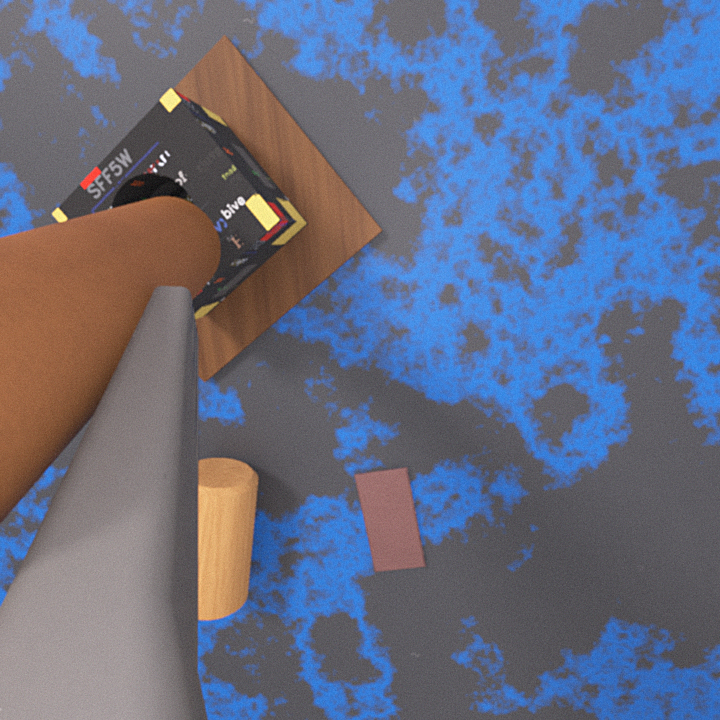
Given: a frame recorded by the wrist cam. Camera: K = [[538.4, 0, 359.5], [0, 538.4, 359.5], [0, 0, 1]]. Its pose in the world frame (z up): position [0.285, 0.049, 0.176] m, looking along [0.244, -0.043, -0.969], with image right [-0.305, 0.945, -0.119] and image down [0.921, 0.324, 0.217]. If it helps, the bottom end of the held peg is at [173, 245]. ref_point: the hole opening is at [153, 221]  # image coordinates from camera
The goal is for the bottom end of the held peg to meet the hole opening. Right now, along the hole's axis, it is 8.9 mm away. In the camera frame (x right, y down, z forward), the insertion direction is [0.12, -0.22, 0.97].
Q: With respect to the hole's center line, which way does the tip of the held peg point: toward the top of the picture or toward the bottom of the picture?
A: up
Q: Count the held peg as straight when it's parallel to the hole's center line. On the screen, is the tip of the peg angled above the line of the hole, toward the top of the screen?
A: Yes
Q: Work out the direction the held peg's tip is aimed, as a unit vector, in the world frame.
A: [-0.08, -0.23, -0.97]
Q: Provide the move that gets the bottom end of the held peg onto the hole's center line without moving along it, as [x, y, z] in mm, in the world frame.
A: [-3.1, -10.6, 0.0]
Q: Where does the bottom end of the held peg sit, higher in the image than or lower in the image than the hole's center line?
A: lower
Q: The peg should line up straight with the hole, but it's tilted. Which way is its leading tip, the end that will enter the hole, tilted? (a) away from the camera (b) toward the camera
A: a
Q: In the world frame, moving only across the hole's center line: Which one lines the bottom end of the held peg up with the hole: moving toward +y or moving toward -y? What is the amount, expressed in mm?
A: -y, 11 mm
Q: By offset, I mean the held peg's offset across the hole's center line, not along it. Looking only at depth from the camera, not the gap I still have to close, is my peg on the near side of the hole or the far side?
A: It's on the near side.
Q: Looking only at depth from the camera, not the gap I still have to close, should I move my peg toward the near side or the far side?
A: Toward the far side.
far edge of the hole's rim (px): [110, 220]
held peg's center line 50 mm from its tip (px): [98, 293]
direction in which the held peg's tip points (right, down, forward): [-0.08, -0.35, 0.93]
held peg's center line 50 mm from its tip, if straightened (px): [31, 249]
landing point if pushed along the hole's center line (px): [188, 245]
